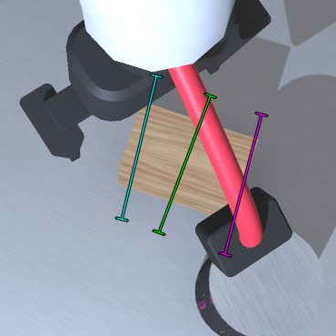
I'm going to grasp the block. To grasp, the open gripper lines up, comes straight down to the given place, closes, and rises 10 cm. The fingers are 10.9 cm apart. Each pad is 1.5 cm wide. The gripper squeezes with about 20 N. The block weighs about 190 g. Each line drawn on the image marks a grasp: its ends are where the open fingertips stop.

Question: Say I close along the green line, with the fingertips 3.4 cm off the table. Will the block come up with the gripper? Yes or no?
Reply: Yes
